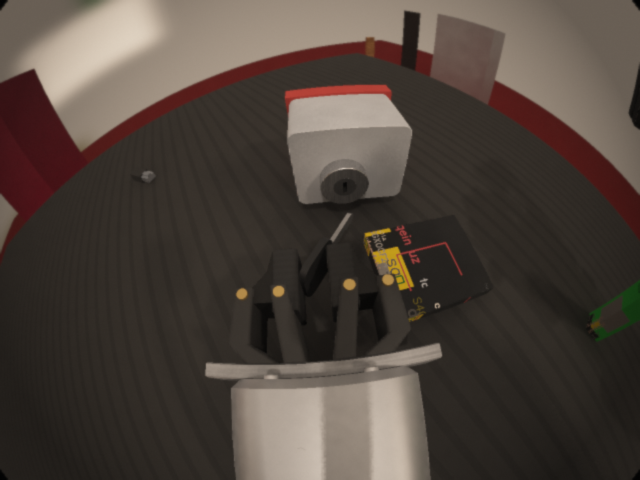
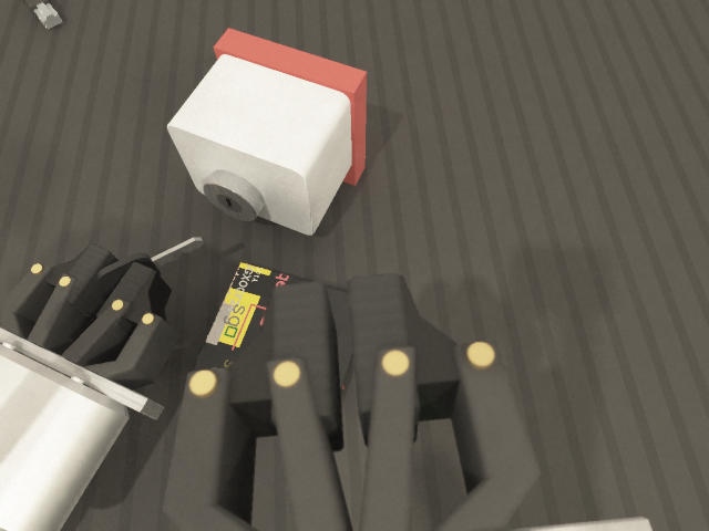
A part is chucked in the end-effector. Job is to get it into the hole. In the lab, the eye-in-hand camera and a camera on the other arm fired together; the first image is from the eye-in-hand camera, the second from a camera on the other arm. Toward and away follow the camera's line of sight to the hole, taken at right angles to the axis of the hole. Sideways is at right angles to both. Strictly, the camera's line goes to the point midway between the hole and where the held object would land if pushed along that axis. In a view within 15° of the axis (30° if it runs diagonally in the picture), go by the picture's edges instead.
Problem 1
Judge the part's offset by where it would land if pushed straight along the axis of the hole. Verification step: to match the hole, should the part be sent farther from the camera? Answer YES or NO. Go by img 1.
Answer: YES
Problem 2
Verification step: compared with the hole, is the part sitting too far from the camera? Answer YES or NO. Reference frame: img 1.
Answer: NO
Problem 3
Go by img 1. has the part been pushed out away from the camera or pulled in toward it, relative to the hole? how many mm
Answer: pulled in toward the camera, 3 mm
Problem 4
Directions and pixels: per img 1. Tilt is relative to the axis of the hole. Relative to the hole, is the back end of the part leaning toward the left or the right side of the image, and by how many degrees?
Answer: Toward the left side, 33 degrees
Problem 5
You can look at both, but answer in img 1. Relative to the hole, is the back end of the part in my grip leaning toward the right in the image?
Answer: No
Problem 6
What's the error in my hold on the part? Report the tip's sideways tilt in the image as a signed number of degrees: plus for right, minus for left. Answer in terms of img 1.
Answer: 33°
